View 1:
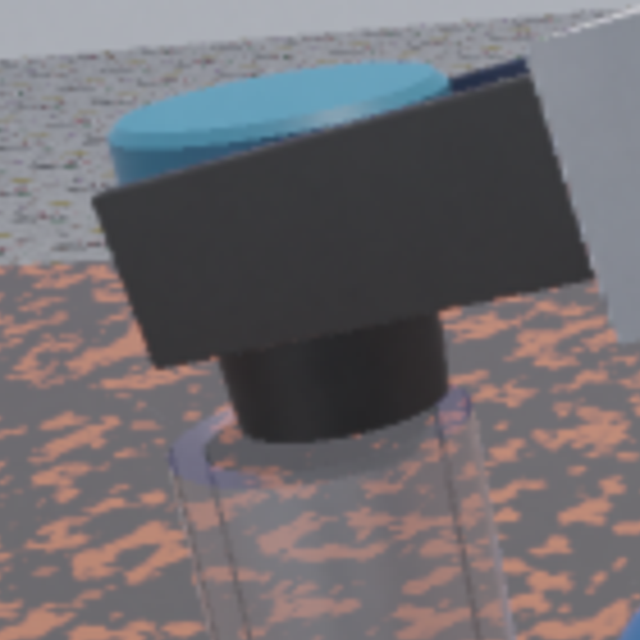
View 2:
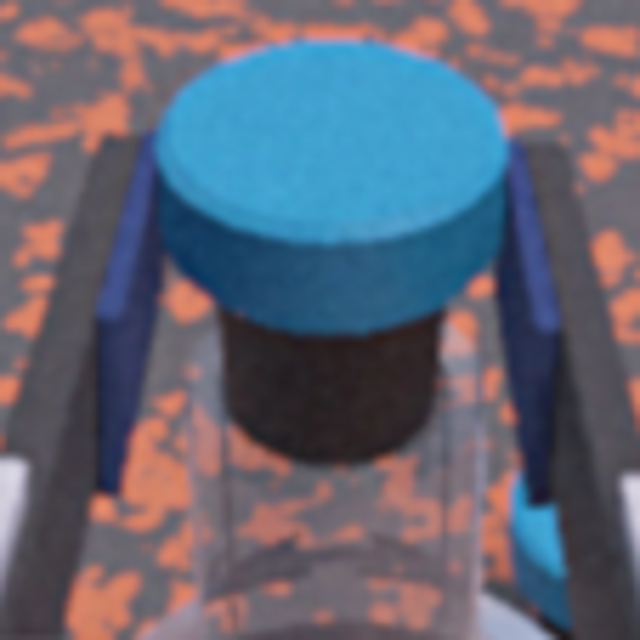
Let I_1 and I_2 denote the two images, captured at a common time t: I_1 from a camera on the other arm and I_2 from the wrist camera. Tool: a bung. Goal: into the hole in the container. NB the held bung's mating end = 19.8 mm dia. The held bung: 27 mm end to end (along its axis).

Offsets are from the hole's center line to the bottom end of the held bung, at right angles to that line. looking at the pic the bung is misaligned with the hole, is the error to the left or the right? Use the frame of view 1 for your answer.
to the right
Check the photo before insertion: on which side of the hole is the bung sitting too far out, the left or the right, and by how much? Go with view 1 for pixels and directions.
The right, 2.3 mm
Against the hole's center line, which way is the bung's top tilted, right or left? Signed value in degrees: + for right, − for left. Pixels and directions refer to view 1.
-0.7
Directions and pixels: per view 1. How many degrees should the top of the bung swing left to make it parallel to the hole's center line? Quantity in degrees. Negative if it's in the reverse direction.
-0.7
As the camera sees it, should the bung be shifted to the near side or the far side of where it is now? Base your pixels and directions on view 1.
the far side
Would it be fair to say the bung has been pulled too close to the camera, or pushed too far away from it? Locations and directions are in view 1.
pulled
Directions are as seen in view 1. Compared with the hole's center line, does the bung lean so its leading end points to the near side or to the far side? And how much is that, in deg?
1.8° to the near side
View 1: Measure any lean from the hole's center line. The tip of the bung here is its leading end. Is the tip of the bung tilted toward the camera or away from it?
toward
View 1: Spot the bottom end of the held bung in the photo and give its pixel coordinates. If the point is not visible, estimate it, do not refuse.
(345,405)
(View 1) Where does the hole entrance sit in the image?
(321,428)
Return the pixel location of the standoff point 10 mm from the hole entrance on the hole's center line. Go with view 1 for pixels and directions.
(298,319)
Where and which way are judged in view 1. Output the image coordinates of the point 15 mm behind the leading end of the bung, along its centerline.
(308,235)
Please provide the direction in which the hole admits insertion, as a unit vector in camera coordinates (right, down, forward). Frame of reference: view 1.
[0.12, 0.92, 0.37]
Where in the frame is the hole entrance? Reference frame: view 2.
(334,385)
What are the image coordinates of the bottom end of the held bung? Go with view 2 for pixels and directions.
(331,390)
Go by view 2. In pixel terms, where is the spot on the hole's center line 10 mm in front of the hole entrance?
(332,294)
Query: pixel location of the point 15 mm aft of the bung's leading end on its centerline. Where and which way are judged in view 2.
(331,245)
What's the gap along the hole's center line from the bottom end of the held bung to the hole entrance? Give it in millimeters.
2.4 mm
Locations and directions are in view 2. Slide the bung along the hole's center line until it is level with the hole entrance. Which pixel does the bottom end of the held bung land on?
(331,412)
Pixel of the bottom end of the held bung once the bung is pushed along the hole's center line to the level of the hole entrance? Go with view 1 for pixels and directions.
(350,431)
